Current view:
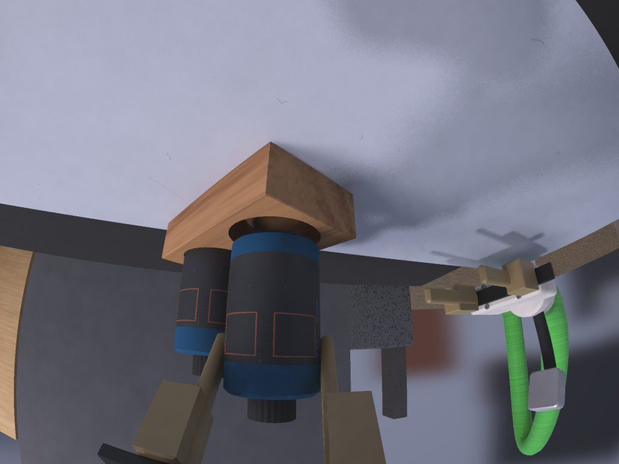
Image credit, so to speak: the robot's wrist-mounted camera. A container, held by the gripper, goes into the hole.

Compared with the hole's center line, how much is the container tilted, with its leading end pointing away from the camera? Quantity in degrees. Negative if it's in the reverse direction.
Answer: 0
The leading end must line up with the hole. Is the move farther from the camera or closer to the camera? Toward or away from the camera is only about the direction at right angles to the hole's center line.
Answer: closer
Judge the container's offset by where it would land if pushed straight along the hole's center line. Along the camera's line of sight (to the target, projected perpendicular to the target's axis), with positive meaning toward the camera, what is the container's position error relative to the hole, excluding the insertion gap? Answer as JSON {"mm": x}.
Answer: {"mm": -6.5}
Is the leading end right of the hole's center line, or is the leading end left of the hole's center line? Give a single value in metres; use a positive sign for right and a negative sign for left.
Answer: 0.0009
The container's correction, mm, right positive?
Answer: -0.9 mm
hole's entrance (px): [274, 237]
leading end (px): [275, 246]
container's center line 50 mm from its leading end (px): [272, 346]
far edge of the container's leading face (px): [275, 259]
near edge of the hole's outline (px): [275, 216]
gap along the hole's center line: 0.0022 m
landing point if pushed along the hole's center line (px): [276, 242]
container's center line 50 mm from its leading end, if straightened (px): [272, 346]
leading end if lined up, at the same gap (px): [274, 241]
